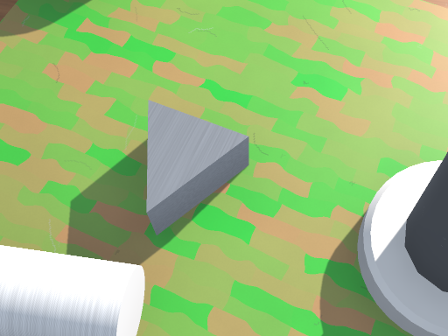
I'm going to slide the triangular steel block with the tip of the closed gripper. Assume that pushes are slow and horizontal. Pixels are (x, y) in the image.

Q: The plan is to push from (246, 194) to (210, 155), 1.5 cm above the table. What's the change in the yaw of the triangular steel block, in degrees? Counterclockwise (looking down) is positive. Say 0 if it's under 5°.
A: 32
